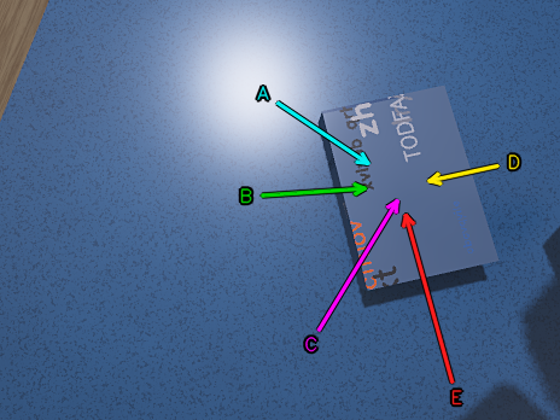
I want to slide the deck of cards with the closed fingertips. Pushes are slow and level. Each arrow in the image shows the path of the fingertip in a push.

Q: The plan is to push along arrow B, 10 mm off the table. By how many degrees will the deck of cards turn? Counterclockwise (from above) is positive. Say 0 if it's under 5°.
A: 0
